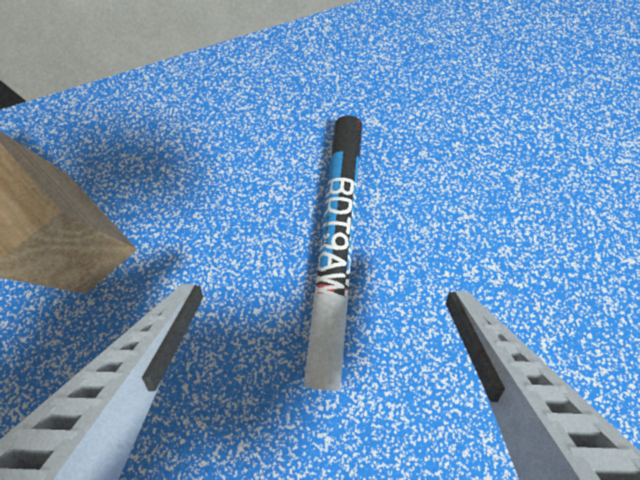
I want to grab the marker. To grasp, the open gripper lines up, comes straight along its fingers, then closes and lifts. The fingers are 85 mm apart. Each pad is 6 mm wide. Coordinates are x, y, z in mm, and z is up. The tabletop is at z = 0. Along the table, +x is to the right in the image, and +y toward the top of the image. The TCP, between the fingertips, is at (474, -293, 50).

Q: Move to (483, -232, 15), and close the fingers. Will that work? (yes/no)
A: no
